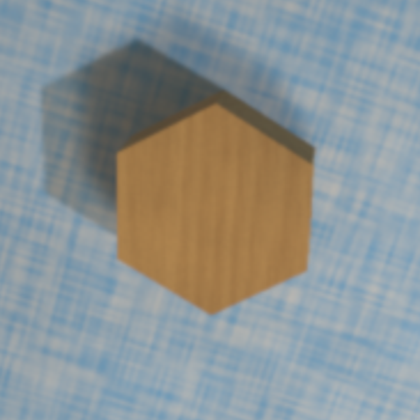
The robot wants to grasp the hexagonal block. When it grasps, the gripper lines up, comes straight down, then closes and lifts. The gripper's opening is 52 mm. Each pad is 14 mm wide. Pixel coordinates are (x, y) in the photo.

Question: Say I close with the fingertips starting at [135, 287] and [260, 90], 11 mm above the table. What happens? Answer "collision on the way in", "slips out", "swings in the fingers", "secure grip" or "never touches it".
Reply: secure grip
